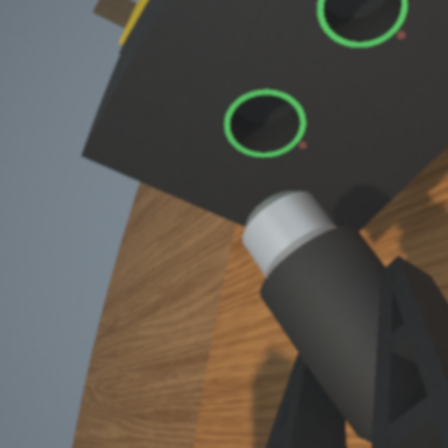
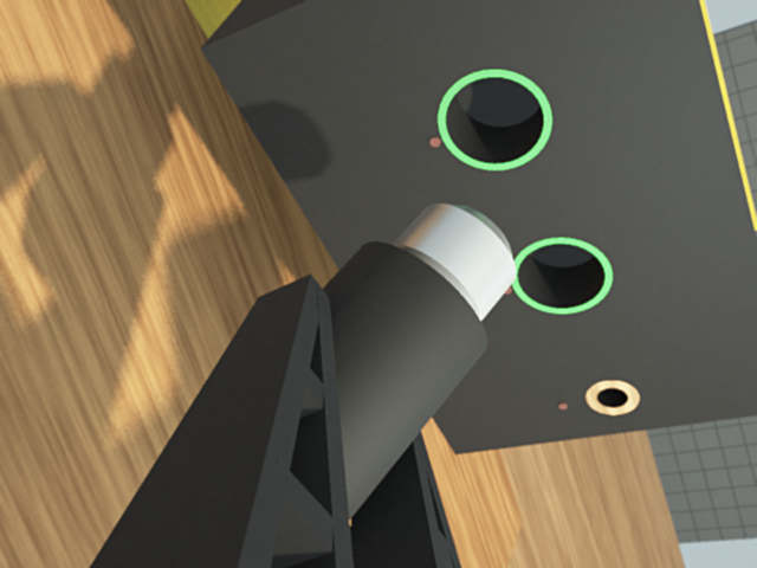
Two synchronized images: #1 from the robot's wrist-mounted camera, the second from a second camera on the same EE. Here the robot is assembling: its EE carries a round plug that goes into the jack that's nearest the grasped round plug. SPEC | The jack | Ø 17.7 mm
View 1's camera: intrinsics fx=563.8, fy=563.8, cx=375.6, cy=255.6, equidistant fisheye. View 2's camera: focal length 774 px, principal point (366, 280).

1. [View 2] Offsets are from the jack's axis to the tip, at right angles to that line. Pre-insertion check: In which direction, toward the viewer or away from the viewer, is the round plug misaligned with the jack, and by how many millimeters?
Away from the viewer, 1 mm

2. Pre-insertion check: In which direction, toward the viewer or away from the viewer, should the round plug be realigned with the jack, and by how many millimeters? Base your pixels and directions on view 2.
Toward the viewer, 1 mm

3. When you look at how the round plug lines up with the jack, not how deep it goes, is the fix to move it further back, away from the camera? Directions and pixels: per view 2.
No

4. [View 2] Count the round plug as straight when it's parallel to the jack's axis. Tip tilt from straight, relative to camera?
20° toward the camera.

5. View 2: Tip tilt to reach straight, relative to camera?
20° away from the camera.

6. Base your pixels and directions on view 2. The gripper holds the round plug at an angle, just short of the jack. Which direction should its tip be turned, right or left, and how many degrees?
Left, 27 degrees
